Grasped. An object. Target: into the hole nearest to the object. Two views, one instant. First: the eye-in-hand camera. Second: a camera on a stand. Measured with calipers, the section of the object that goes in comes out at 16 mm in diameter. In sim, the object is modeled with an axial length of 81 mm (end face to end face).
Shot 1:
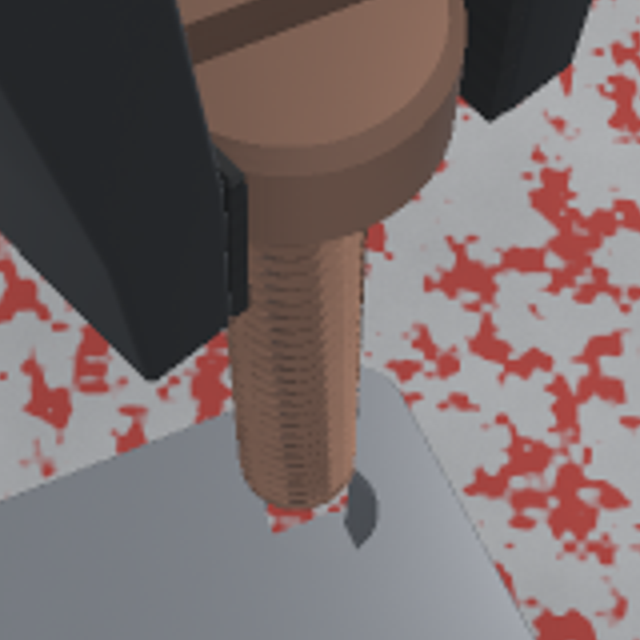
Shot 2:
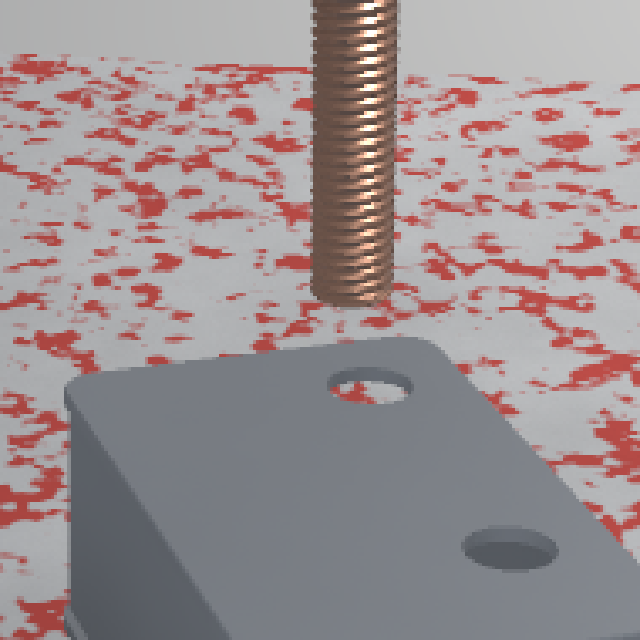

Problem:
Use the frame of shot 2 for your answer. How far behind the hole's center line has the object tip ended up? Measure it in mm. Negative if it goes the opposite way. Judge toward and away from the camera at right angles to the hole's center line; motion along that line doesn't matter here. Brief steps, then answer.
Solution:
Shot 2: bottom at (351, 291), hole at (369, 385)
Shot 1: bottom at (296, 459), hole at (322, 508)
Let g be the gap along the axis, d the offset away from shot 2's camera, and s the offset to the right in shot 2
s ≈ -4.3 mm
In shot 2 it looks 17.3 mm out along the axis: 0.91 g + 0.42 d = 17.3
In shot 1 it looks 6.2 mm out along the axis: 0.45 g + 0.88 d + 0.12 s = 6.2
Solving: g = 20.3 mm, d = -2.7 mm
Answer: -2.7
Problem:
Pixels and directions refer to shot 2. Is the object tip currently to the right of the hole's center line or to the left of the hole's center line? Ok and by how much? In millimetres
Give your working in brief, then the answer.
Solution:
Bottom at (351, 291), hole at (369, 385)
Gap along the axis ≈ 20.4 mm
Pushed straight in, it lands at (346, 390)
Its miss has a component of 22.9 px to the left
Scale that way ≈ 5.28 px/mm
Offset = 22.9 / 5.28 = 4.3 mm
Answer: left, 4.3 mm
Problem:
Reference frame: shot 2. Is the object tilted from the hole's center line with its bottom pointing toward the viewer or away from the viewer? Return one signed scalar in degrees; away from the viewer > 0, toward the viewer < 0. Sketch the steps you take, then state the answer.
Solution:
Bottom at (351, 291)
50 mm back along its center line: (355, 36)
If it were straight, that would be at (363, 34)
The difference has a component of 2.3 px toward the viewer
At about 1.84 px/mm, that's 2.3 / 1.84 = 1.2 mm
Its tail end leans asin(1.2 / 50) = 1° that way, so its bottom points away from the viewer
Answer: 1
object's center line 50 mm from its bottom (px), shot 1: (291, 234)
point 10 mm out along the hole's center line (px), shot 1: (324, 476)
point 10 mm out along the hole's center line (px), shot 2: (372, 337)
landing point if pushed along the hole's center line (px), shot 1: (294, 527)
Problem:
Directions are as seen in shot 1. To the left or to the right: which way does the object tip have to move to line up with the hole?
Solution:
right
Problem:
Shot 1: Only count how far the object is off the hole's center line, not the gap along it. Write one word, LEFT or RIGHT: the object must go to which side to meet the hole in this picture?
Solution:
RIGHT
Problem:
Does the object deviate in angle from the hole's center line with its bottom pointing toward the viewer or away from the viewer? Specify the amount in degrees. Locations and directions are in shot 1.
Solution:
away, 2°
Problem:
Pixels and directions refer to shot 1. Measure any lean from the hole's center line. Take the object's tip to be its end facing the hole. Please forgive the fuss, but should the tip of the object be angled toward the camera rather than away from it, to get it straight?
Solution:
Yes
